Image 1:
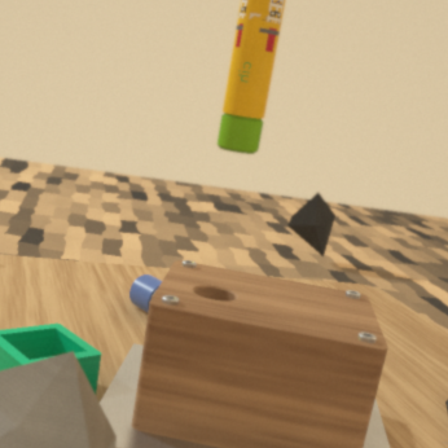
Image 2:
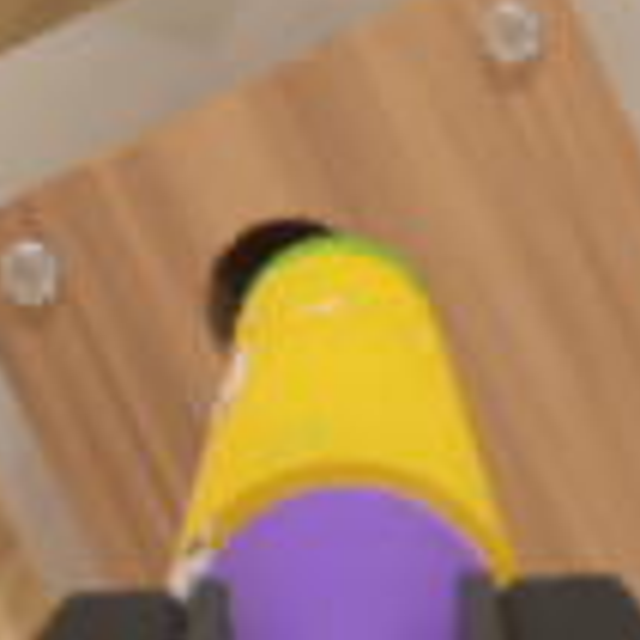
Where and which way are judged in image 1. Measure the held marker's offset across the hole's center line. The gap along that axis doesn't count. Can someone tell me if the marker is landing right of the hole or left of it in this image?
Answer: It's landing left of it.

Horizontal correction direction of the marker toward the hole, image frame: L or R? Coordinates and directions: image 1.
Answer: R

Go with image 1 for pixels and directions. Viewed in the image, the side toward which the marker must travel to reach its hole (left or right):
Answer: Right

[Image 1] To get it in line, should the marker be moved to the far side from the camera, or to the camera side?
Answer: To the camera side, 4.6 mm.

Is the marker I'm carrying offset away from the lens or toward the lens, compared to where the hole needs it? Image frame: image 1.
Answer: It's offset away from the lens.

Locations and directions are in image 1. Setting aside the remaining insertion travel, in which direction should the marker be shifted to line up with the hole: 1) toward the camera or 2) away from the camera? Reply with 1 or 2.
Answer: 1
